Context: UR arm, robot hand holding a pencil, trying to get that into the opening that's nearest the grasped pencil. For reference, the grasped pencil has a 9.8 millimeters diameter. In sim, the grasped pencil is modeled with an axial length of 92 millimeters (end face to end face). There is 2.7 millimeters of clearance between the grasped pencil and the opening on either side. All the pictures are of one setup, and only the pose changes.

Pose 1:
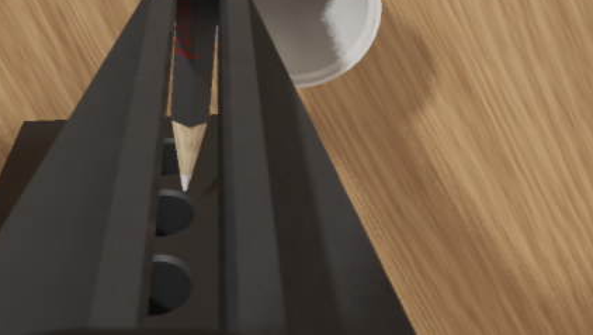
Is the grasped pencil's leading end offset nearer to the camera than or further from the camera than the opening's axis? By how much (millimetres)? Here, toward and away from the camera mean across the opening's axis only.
nearer, 1.8 mm
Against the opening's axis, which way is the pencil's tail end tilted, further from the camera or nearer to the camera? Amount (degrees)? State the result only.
nearer, 6°
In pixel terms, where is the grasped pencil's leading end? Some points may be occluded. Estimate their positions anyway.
(185, 189)
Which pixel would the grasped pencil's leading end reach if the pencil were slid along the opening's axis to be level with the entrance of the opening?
(186, 214)
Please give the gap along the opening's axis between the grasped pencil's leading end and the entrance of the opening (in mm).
7.2 mm

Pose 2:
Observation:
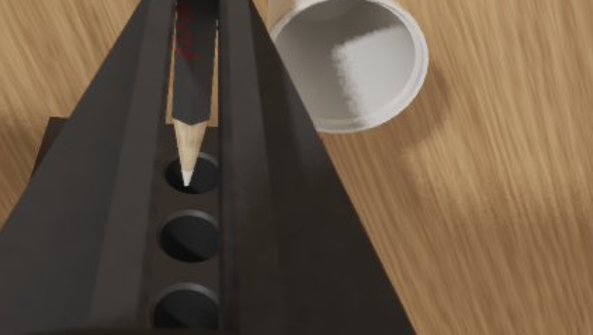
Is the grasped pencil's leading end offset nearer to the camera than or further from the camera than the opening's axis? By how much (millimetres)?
nearer, 2.5 mm
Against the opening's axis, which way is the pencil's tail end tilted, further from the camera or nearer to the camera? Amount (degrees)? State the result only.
nearer, 1°
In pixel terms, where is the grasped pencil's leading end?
(186, 184)
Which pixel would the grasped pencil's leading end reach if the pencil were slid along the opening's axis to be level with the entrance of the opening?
(182, 242)
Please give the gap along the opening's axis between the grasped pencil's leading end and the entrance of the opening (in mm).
18.6 mm
